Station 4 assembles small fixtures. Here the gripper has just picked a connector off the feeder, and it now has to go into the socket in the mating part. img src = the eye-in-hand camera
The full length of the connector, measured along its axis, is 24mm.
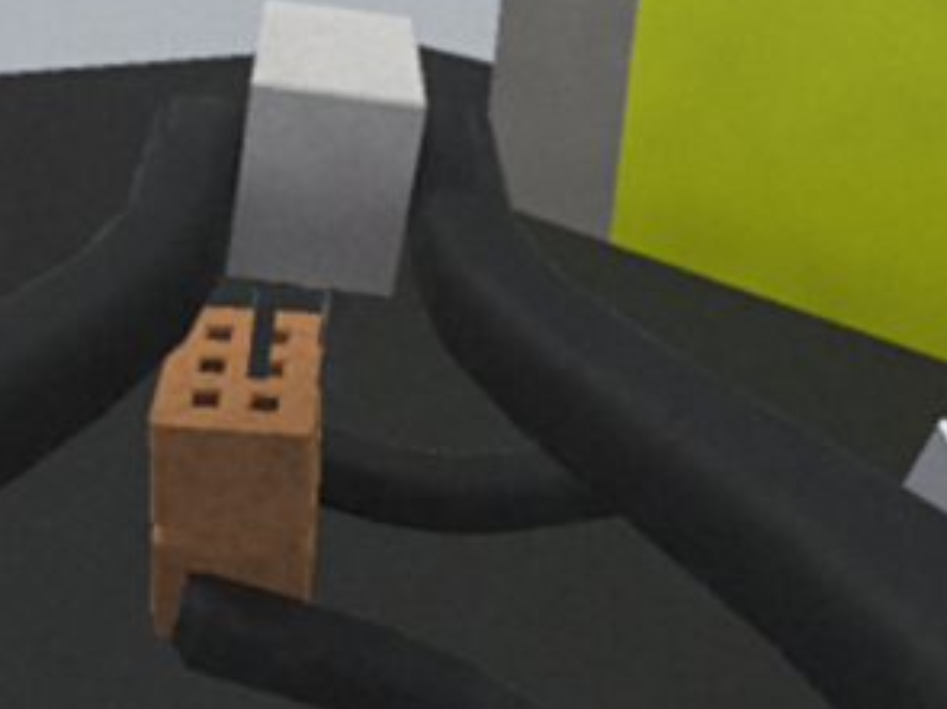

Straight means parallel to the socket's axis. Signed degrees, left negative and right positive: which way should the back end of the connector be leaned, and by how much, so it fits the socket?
-6°

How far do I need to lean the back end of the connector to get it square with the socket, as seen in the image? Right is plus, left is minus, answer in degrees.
-6°

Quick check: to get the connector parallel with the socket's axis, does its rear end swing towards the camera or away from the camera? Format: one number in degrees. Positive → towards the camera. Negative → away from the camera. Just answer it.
-1

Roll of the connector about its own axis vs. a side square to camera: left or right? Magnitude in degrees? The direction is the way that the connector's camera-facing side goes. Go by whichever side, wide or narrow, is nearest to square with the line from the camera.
3° right

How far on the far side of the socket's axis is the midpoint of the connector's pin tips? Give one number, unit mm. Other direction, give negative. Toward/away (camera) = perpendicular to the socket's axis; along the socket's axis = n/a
-13

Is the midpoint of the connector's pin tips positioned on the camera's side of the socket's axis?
Yes
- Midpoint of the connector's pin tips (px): (294, 339)
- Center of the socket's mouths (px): (242, 365)
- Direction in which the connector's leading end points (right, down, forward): [-0.12, 0.92, 0.38]
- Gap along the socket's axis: 11 mm
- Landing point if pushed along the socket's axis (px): (290, 461)
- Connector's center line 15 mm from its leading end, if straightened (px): (298, 158)
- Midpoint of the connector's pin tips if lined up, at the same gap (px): (243, 252)
